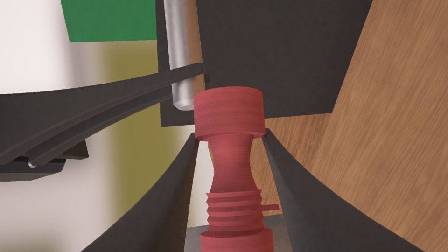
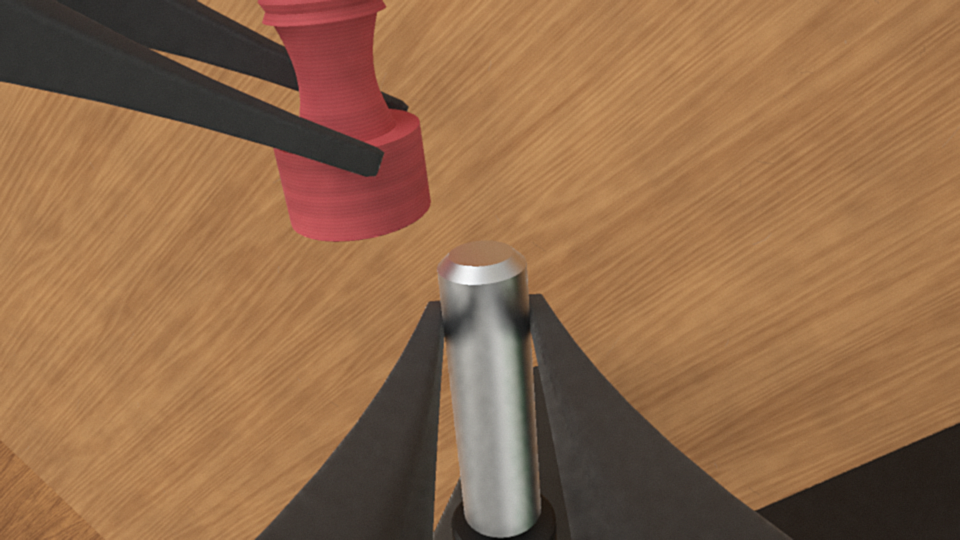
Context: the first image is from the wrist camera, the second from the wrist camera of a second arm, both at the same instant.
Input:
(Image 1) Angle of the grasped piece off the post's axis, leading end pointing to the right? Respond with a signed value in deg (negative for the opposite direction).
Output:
3.1
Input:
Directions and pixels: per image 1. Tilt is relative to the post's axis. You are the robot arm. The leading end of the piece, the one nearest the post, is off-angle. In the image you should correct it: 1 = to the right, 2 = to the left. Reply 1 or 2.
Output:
2
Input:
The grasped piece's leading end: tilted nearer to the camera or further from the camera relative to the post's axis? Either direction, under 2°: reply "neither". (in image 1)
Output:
neither
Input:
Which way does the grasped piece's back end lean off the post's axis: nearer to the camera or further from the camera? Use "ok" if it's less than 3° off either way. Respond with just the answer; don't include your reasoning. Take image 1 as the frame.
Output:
ok
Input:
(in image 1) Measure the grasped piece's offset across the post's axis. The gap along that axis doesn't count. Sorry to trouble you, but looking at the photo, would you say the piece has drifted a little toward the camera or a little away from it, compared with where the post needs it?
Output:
toward
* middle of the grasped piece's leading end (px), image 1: (227, 95)
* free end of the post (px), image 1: (190, 107)
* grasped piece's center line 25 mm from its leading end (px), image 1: (232, 165)
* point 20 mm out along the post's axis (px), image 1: (195, 154)
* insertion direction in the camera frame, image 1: [-0.11, -0.98, 0.15]
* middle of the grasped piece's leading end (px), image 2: (361, 211)
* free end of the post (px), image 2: (480, 253)
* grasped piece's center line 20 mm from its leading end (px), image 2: (341, 101)
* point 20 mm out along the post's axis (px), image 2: (470, 128)
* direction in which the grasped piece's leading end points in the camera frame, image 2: [0.10, 0.88, 0.46]
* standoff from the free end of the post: 2.1 mm
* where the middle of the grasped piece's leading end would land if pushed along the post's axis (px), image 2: (363, 222)
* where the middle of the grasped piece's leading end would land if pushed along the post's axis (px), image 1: (227, 90)
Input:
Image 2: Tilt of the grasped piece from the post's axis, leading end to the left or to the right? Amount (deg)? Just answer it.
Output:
right, 1.5°
